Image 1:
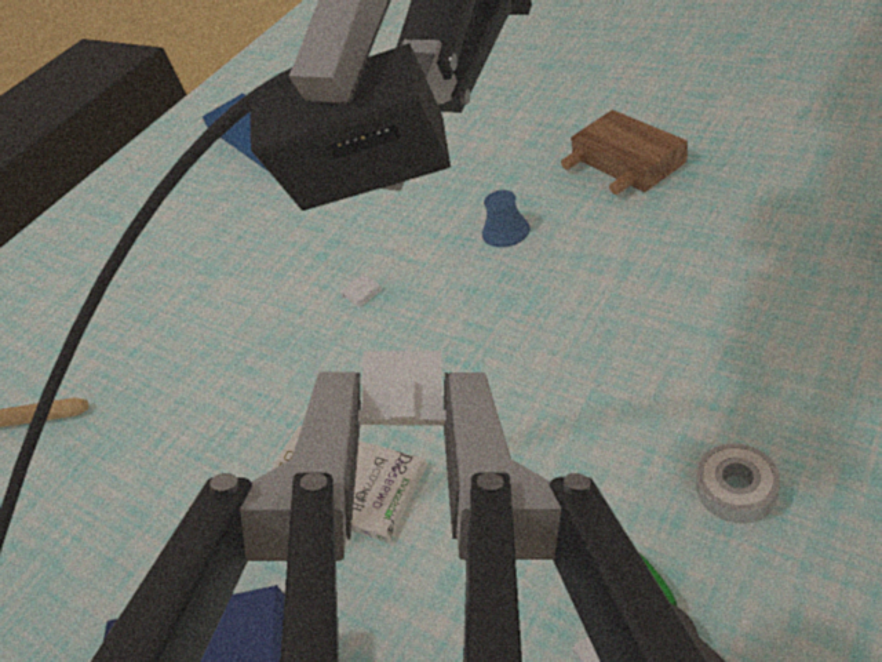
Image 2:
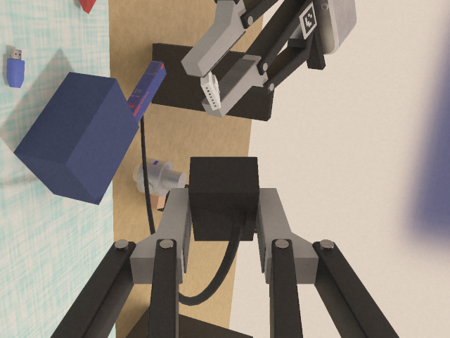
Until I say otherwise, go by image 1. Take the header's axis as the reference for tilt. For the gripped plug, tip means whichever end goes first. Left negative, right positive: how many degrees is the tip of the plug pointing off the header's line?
6°
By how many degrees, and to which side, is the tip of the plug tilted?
6° to the right
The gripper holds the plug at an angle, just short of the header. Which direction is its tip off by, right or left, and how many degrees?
Right, 6 degrees
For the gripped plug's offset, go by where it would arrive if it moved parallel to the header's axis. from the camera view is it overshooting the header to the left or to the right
to the right
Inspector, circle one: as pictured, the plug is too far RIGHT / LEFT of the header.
Right
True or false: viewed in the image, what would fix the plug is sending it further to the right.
False
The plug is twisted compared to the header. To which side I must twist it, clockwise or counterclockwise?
Counterclockwise
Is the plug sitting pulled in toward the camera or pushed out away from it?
Pushed out away from the camera, 11.6 mm.
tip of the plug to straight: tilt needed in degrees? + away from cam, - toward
+6°
